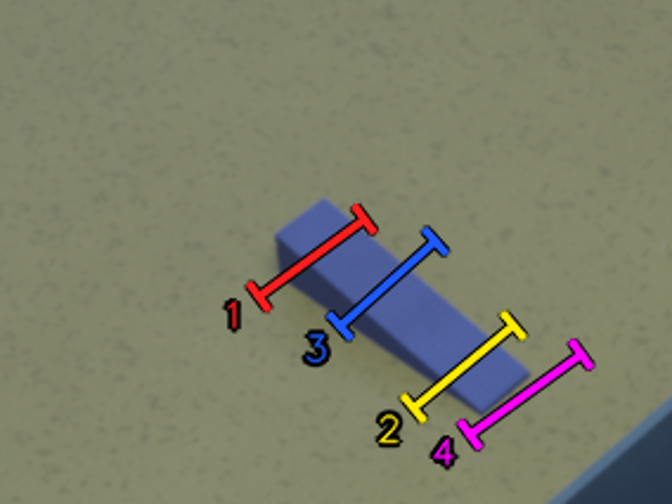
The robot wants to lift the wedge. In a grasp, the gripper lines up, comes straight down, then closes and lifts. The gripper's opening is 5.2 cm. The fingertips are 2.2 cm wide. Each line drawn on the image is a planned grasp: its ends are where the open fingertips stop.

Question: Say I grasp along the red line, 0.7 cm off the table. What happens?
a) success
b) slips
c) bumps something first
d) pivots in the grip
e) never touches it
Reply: a
